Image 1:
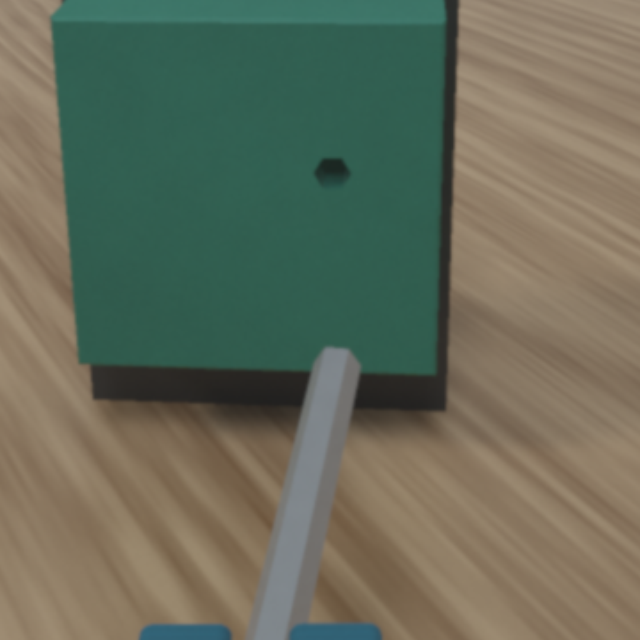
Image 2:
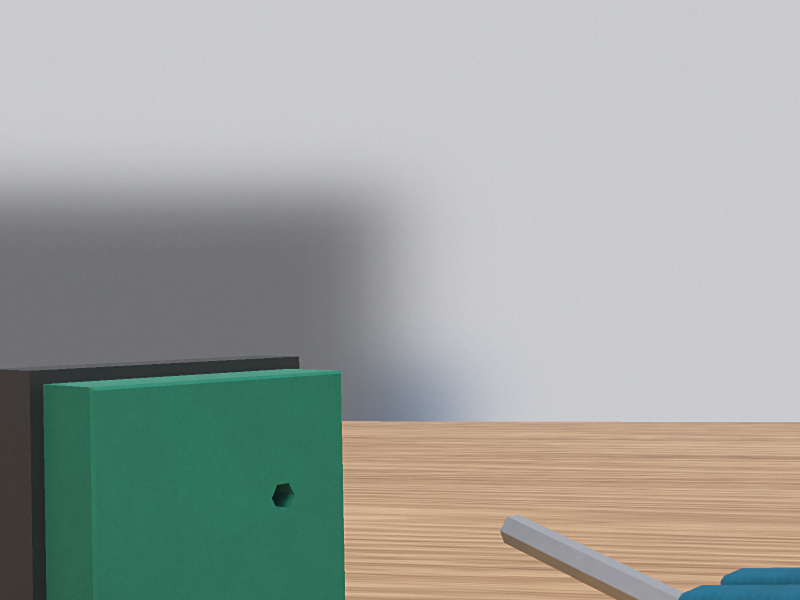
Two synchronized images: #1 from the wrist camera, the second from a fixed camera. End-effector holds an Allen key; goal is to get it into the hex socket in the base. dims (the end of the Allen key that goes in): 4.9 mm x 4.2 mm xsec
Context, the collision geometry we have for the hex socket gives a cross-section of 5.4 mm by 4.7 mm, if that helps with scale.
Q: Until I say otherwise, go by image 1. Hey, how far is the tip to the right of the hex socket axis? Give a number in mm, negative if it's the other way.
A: +3.2
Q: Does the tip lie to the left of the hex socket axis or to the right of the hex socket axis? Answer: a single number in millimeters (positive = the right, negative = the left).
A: +3.2
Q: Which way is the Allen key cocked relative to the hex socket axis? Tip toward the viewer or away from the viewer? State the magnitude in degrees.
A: 12° toward
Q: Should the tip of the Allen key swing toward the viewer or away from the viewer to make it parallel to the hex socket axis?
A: away
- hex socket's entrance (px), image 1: (332, 173)
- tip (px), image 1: (338, 361)
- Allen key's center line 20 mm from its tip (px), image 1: (304, 509)
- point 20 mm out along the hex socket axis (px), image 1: (324, 233)
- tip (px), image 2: (510, 527)
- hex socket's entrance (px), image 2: (283, 496)
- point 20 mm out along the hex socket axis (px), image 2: (357, 508)
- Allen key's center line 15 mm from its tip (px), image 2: (581, 563)
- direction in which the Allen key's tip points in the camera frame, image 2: [-0.61, -0.18, 0.77]
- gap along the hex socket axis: 51.2 mm
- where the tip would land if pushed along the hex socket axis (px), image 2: (297, 494)
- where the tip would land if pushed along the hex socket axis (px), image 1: (355, 174)
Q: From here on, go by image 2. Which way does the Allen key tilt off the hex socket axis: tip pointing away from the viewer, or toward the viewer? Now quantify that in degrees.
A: 3° away
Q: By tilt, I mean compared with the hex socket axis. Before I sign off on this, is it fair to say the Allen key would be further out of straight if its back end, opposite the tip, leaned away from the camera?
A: No
